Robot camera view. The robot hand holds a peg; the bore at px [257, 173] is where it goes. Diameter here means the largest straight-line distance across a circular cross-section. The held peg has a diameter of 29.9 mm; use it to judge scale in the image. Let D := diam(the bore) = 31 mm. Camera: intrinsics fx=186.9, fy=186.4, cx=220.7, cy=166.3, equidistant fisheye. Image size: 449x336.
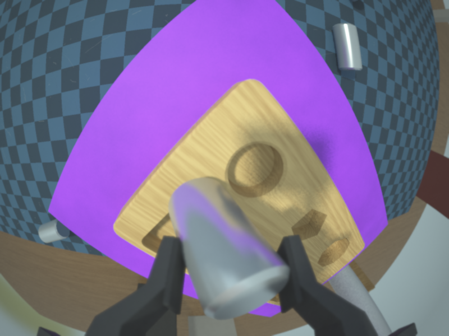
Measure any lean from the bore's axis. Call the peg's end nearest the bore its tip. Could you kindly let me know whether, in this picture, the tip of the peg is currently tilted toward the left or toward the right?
The tip is tilted toward the left.
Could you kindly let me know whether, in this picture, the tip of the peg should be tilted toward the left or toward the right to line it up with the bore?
The tip should be tilted toward the right.
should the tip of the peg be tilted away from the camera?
yes
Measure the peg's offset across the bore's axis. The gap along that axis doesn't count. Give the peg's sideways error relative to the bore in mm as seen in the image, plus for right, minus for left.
-33.5 mm
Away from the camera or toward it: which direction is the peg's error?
Away from the camera.
